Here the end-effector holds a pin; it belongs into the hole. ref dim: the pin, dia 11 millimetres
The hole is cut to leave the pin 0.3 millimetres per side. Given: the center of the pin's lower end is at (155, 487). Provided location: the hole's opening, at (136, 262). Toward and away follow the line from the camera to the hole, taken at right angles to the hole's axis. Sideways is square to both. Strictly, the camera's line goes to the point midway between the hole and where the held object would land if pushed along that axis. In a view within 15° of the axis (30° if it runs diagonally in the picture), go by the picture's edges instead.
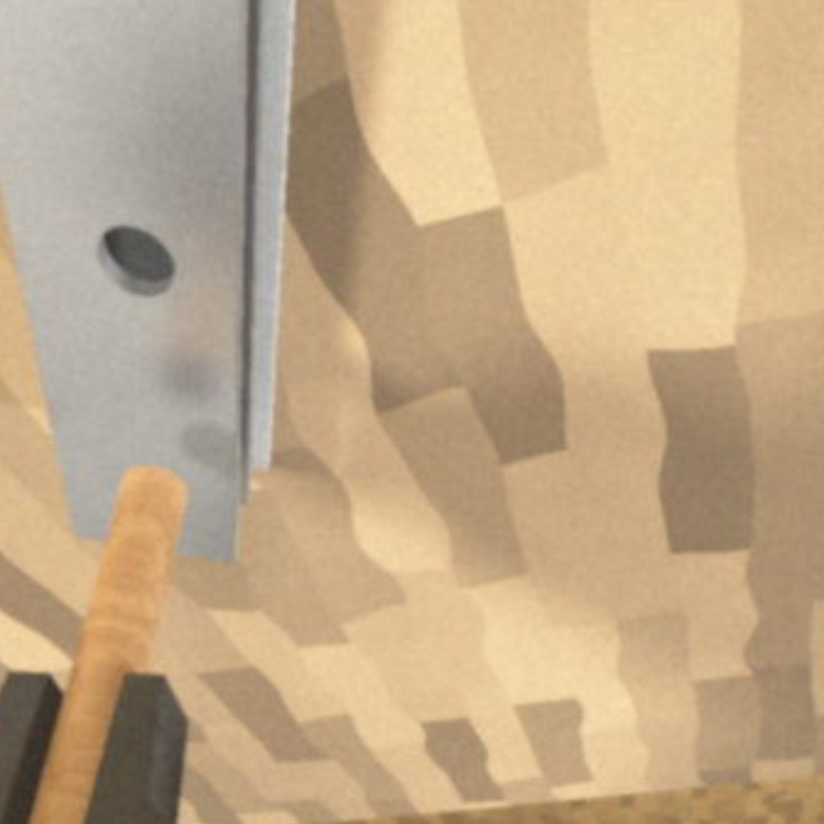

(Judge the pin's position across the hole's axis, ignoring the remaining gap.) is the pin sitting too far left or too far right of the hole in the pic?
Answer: too far right

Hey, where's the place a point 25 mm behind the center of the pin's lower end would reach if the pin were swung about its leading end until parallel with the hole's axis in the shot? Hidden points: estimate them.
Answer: (123, 599)

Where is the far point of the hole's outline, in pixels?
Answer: (128, 292)

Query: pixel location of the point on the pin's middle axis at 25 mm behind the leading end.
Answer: (125, 607)

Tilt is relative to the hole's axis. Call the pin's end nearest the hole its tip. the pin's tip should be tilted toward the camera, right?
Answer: no

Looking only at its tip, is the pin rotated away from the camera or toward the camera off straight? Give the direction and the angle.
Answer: Toward the camera, 5°

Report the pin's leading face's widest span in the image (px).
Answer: 67

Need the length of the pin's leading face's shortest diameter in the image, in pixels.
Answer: 37

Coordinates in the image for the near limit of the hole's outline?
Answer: (145, 231)

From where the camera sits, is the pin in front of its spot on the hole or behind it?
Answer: behind

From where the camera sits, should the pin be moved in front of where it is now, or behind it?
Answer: in front

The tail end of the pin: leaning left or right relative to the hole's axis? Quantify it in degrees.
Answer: 2° right

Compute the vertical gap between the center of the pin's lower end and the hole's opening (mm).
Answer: 14.6
